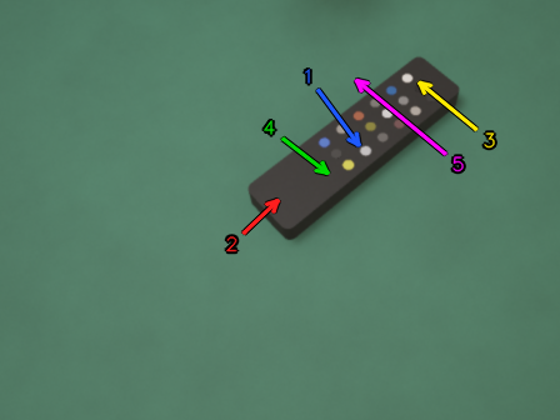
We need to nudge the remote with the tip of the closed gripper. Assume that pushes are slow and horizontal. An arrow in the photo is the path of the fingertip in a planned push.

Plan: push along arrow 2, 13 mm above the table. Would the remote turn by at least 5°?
No.
